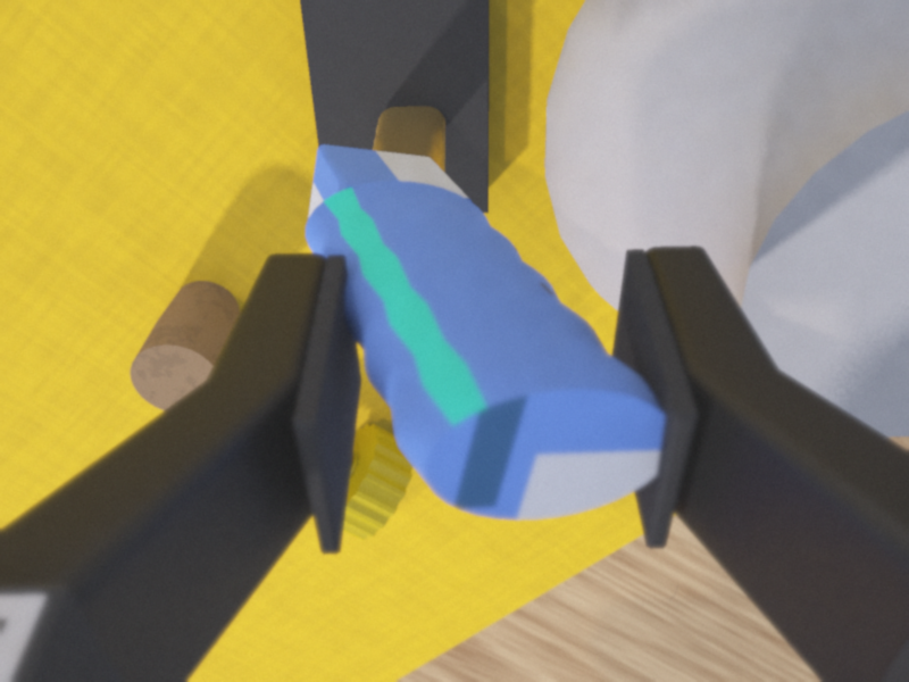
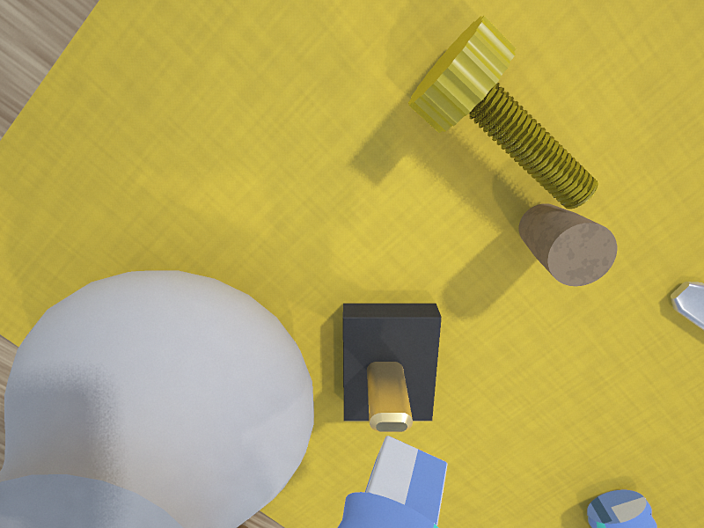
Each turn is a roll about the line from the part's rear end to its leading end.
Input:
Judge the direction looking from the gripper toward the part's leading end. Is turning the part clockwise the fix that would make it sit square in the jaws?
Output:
no
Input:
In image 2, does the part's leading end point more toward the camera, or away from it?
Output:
away
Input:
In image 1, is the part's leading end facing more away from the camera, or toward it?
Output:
away
